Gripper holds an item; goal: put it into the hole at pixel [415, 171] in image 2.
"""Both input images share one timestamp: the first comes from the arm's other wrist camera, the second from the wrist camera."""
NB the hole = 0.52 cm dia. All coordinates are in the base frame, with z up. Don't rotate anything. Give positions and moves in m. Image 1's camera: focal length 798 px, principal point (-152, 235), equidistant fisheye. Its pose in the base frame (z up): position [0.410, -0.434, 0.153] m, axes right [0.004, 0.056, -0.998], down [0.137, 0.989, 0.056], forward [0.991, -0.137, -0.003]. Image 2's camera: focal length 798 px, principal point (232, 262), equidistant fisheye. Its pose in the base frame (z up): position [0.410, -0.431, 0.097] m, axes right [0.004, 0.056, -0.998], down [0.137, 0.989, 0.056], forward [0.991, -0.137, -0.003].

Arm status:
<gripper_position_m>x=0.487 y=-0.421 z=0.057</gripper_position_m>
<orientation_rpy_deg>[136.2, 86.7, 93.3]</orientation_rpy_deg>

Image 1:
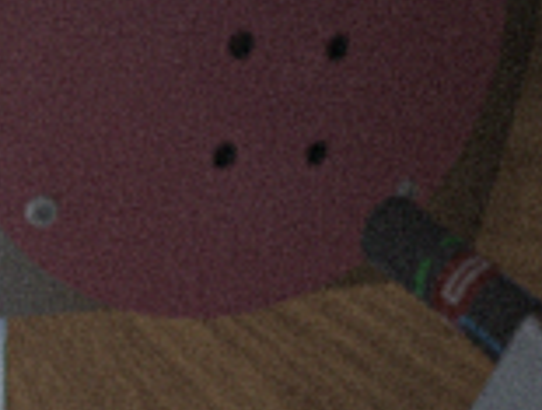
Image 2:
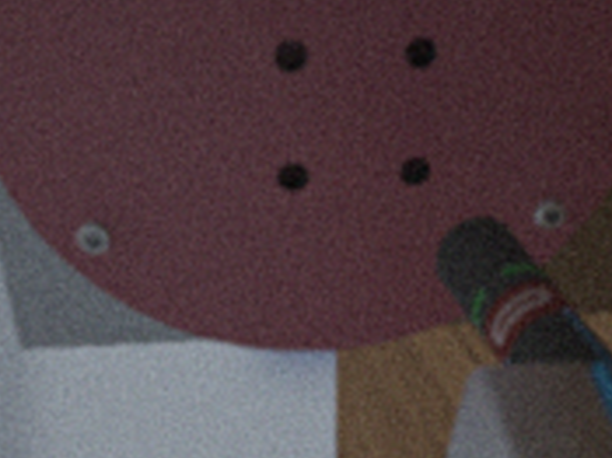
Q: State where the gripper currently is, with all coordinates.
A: x=0.487 y=-0.421 z=0.057

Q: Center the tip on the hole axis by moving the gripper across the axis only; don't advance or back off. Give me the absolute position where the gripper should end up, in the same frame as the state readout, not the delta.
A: x=0.483 y=-0.425 z=0.062

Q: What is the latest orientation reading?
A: [136.2, 86.7, 93.3]
